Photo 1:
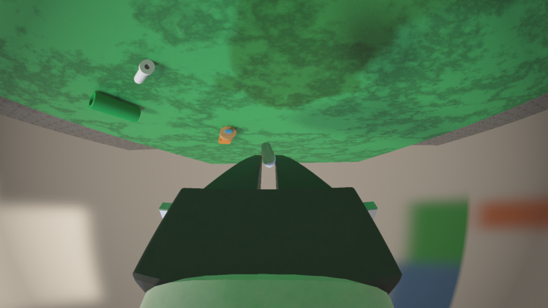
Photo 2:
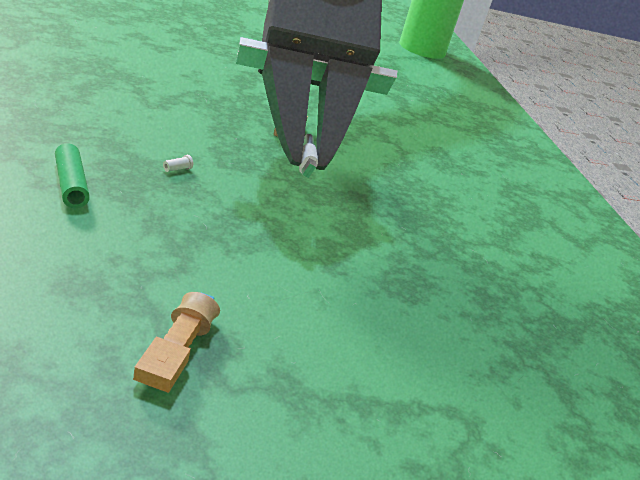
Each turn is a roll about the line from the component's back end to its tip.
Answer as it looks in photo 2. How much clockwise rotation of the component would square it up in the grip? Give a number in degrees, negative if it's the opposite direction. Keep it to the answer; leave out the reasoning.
-18
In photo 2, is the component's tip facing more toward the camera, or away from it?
Toward
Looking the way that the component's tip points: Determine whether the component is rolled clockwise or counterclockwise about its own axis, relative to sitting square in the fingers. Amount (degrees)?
Counterclockwise, 18 degrees
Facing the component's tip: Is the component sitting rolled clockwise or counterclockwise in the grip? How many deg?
Clockwise, 18 degrees
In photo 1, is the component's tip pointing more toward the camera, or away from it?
Away
